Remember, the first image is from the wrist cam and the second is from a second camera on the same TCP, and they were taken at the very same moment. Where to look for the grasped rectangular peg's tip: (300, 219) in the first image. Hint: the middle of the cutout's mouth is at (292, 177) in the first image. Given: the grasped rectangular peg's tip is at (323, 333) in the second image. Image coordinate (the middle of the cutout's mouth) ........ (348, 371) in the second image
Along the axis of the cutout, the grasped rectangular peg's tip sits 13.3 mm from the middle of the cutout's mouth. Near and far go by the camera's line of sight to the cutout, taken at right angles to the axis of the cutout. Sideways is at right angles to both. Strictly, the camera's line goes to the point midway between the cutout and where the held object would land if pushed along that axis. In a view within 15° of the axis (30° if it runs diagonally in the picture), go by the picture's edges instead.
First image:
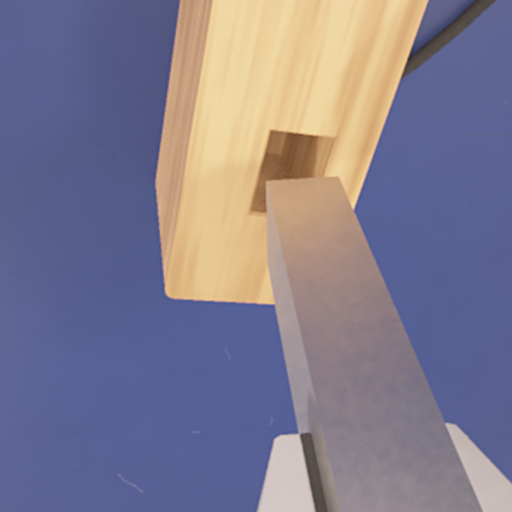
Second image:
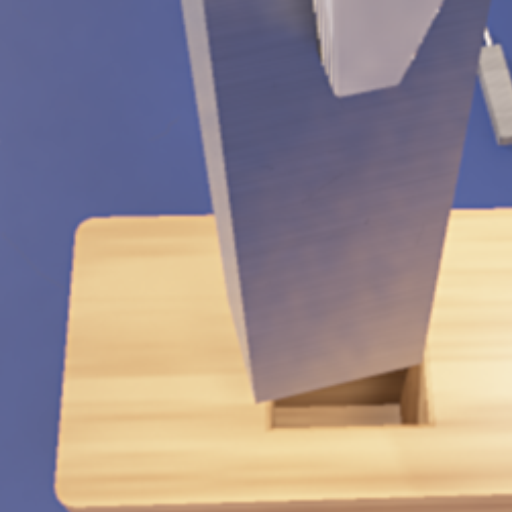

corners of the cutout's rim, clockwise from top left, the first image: (271, 130), (336, 138), (311, 218), (250, 213)
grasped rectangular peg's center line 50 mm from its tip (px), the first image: (347, 382)
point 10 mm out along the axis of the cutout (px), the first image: (301, 197)
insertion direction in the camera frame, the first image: [-0.13, -0.59, 0.80]
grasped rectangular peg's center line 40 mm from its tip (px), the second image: (324, 138)
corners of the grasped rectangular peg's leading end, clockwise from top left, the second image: (234, 306), (381, 271), (414, 361), (260, 400)
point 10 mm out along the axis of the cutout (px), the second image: (351, 343)
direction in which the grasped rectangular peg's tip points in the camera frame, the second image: [0.00, 0.51, 0.86]
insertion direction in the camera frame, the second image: [-0.02, 0.44, 0.90]
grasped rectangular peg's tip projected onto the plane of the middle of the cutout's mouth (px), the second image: (321, 371)
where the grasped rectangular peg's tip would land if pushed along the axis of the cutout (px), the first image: (288, 190)
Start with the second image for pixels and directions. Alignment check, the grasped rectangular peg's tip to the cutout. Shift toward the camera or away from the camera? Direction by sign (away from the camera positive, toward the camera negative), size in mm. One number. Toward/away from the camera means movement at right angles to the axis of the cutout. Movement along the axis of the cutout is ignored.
0
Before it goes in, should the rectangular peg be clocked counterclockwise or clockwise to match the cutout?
clockwise
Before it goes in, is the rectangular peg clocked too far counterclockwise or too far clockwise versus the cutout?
counterclockwise
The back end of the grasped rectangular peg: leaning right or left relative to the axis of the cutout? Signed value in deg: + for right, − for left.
-1
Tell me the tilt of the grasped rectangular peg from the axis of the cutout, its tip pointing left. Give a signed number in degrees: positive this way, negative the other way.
-1
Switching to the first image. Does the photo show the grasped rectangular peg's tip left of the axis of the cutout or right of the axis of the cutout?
left
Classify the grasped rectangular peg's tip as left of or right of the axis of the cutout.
left
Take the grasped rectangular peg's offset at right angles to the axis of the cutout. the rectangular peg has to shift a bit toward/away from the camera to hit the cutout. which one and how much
toward, 3 mm
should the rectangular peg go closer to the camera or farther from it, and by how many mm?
closer to the camera, 3 mm
